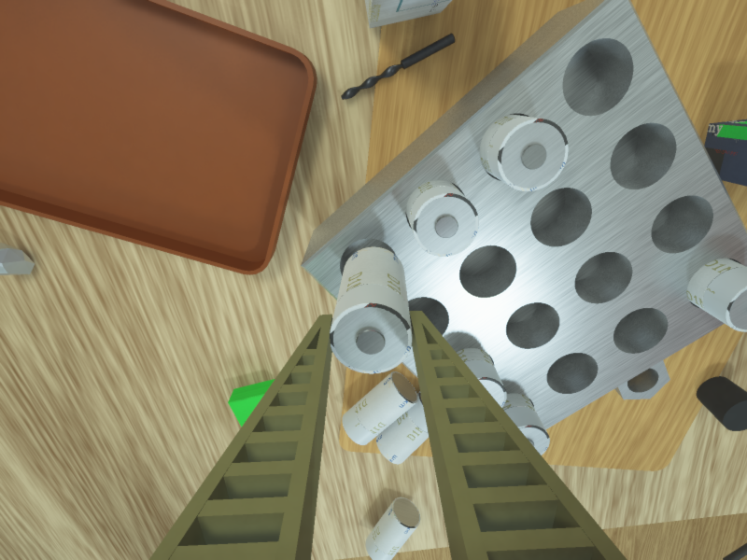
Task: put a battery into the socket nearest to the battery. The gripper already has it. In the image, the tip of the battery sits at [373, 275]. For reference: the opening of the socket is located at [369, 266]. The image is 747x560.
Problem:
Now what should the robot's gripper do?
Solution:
Swing the battery's rear end 2° right, pivoting on its tip. Move the battery 2 mm left and 4 mm away from the camera. Then push it straight in.
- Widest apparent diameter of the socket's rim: 58 px
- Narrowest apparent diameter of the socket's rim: 54 px
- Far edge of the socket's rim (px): [370, 292]
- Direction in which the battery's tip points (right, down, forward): [0.02, -0.41, 0.91]
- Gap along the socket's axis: 20 mm
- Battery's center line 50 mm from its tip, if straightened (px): [377, 340]
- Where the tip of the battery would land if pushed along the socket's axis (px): [373, 258]
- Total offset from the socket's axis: 4 mm
